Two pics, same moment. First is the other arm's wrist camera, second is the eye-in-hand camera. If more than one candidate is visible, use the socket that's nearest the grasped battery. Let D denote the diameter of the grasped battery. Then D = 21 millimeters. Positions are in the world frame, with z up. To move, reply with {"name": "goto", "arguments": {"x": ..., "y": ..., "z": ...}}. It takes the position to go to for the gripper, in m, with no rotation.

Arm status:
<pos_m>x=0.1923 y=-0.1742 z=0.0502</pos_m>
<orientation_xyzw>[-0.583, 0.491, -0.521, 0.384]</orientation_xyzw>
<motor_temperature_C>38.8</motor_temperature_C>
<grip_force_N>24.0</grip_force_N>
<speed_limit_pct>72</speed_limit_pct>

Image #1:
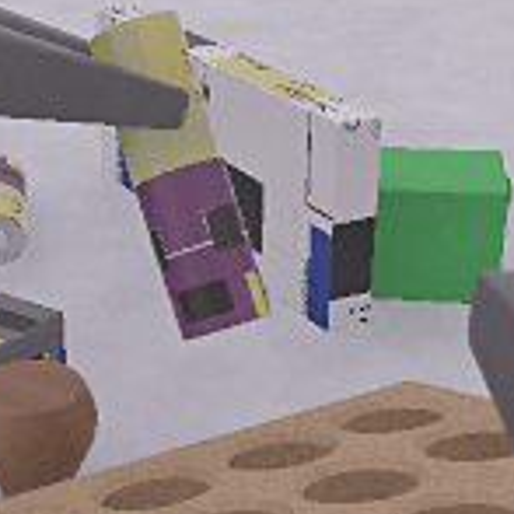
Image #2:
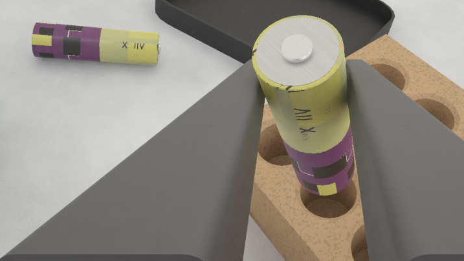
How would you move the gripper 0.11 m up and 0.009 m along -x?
{"name": "goto", "arguments": {"x": 0.1833, "y": -0.1742, "z": 0.1602}}
